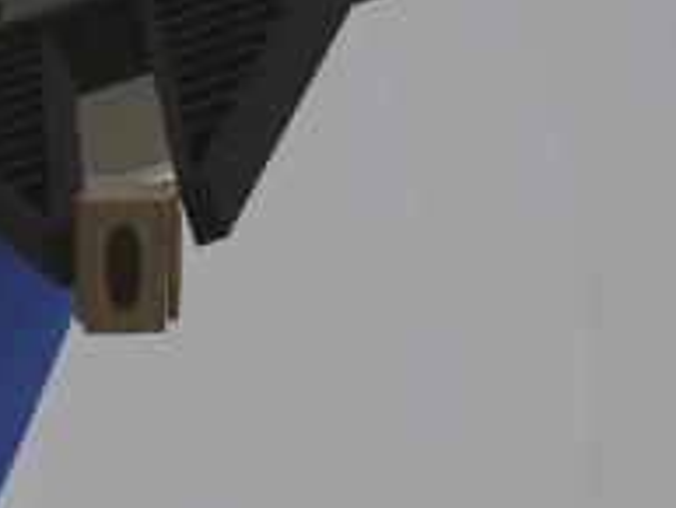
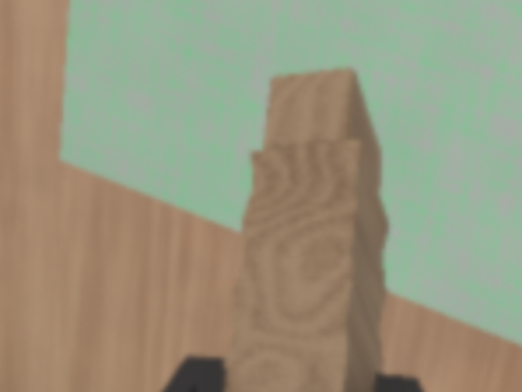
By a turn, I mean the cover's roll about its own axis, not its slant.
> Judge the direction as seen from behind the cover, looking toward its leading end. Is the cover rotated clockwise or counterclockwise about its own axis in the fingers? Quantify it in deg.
Counterclockwise, 17.0°
